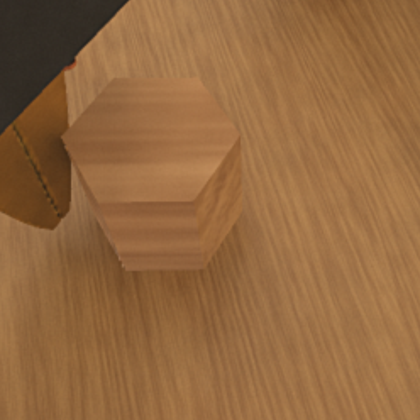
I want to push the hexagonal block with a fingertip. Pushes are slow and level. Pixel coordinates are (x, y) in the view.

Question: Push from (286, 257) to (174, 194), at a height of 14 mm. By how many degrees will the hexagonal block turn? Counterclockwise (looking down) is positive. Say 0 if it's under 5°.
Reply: 0
